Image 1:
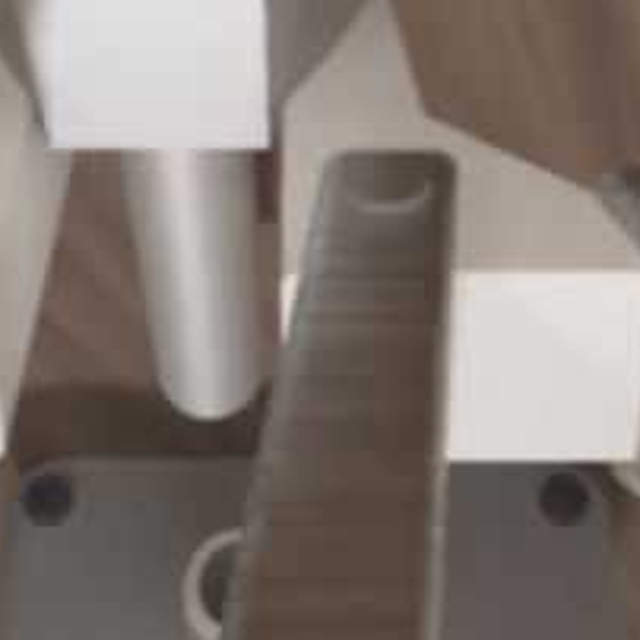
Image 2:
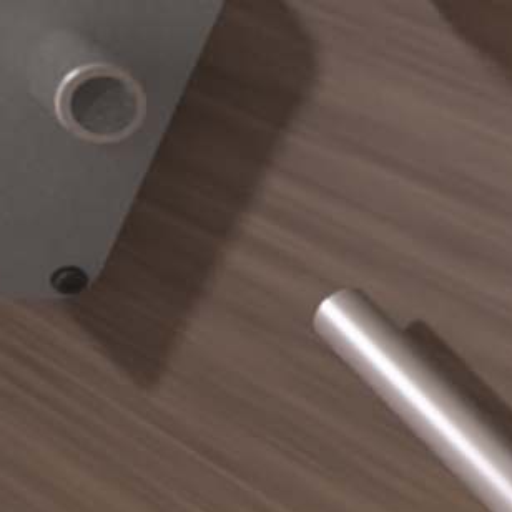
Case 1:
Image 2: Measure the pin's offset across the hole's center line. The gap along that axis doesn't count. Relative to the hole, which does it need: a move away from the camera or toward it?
toward
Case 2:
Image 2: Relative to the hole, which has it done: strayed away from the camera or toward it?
away
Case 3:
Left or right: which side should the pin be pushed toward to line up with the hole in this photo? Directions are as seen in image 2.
left
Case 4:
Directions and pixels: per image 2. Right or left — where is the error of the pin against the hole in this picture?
Right
